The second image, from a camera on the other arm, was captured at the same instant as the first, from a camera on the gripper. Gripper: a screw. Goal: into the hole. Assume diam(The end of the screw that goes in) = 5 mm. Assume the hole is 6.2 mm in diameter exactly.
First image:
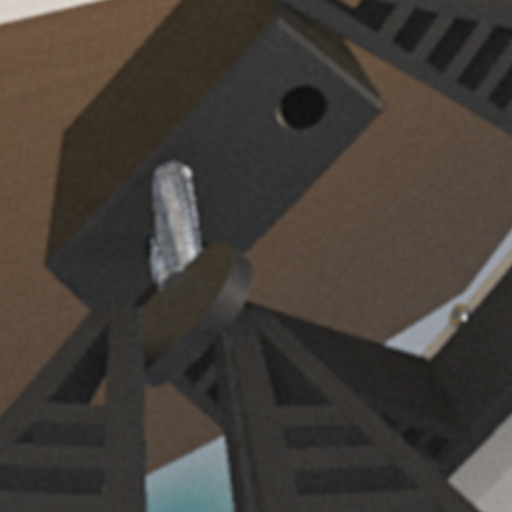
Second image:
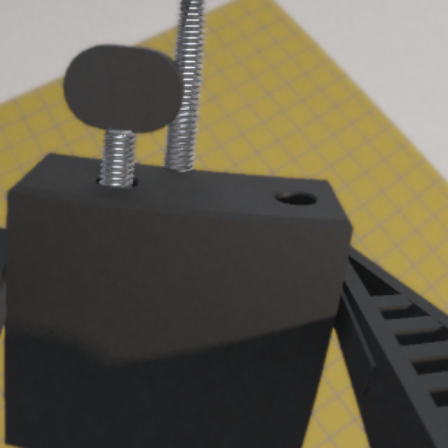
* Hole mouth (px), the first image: x=302, y=109
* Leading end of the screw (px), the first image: x=172, y=178
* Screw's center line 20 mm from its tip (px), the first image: x=179, y=254
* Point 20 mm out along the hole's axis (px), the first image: x=331, y=175
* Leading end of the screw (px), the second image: x=178, y=168
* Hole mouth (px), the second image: x=295, y=197
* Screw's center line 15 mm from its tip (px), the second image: x=186, y=73
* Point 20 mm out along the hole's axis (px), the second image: x=311, y=61
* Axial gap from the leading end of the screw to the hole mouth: 1 mm
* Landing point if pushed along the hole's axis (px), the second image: x=177, y=173
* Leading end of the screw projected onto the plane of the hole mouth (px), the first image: x=171, y=175
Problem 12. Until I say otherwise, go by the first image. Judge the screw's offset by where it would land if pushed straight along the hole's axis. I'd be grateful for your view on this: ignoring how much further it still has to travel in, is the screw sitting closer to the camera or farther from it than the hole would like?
farther
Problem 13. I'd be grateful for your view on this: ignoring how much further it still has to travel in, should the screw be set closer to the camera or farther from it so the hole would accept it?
closer
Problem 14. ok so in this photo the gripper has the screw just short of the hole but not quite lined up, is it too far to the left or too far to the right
too far to the left
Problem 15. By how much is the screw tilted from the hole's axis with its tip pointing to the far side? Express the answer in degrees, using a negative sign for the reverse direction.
0
